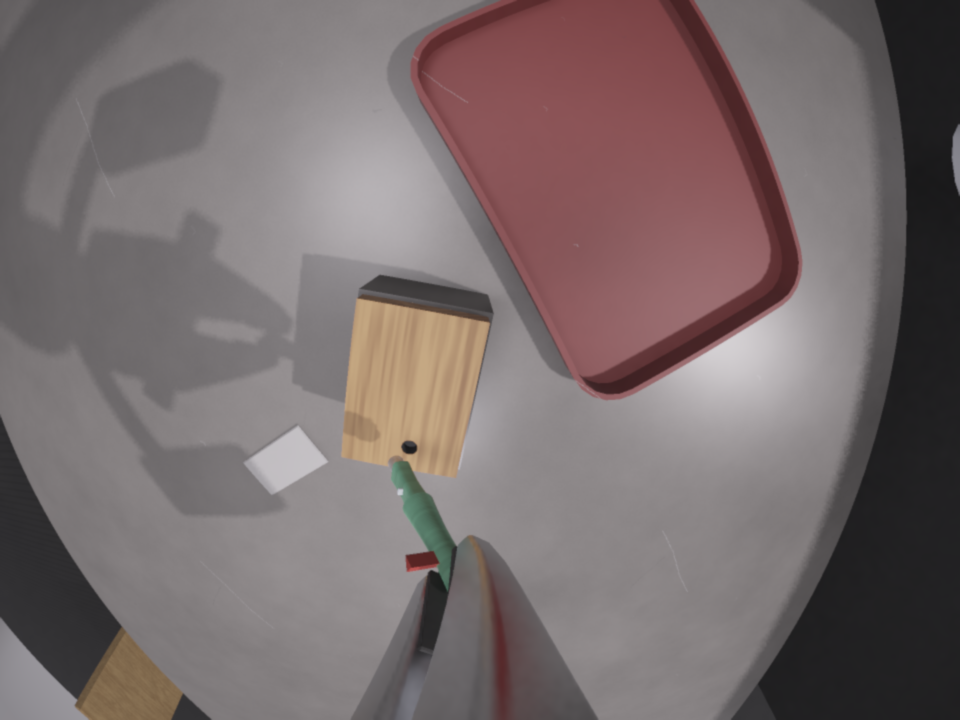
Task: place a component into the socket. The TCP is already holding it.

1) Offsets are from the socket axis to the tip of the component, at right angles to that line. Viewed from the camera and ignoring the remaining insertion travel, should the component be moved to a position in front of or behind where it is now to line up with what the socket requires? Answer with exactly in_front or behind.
behind
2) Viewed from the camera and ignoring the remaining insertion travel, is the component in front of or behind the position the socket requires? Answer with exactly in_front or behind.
in_front
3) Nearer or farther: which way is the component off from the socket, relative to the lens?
Nearer
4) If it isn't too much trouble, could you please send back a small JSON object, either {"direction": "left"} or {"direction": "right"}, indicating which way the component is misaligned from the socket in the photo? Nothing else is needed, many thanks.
{"direction": "left"}
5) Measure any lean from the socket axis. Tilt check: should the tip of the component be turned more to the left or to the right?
right
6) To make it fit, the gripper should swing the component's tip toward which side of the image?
Right
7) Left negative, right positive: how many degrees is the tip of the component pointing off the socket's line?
-24°
